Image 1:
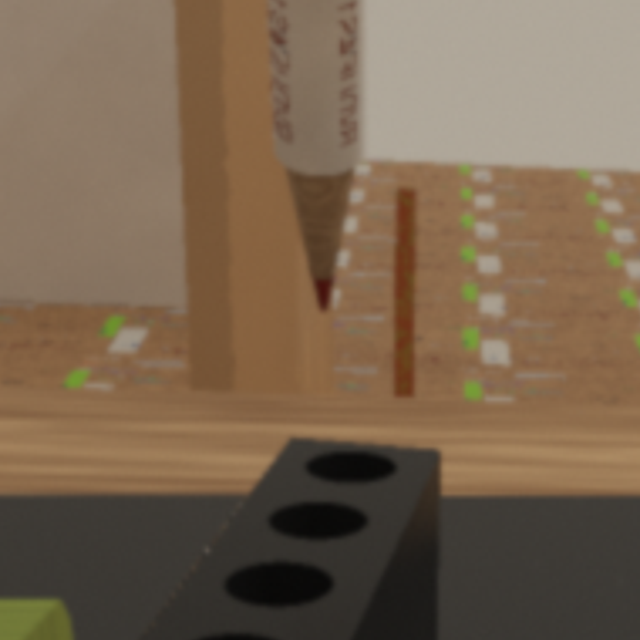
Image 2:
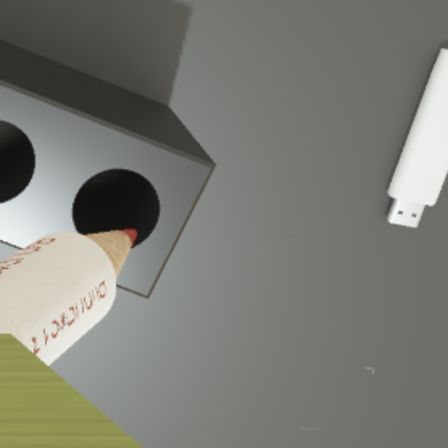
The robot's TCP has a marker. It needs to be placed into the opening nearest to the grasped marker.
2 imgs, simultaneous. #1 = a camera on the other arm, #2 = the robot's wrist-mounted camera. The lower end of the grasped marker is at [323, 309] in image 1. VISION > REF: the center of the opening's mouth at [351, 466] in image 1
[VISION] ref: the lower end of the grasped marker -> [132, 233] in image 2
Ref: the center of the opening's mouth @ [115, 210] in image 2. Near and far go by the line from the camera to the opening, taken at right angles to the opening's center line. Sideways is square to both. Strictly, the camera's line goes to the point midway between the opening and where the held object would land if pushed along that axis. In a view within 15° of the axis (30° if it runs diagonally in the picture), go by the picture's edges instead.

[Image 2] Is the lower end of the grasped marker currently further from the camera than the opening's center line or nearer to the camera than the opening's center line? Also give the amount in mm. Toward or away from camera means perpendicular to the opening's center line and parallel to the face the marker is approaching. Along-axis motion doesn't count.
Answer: nearer, 6 mm
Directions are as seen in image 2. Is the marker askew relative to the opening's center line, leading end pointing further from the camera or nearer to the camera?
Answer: further
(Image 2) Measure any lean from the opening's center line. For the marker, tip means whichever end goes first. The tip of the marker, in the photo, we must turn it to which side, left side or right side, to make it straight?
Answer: left
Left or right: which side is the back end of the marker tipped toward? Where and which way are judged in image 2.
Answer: Left
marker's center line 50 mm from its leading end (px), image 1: [318, 84]
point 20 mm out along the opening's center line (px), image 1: [351, 373]
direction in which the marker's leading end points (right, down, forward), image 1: [-0.10, 0.67, 0.74]
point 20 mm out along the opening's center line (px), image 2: [127, 239]
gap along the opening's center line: 34 mm
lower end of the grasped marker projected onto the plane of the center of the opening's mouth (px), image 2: [111, 185]
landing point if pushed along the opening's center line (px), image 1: [324, 470]
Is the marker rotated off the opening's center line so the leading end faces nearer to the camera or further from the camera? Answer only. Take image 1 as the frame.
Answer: further
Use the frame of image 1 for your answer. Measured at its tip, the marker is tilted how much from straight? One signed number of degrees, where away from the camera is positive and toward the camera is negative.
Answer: +24°
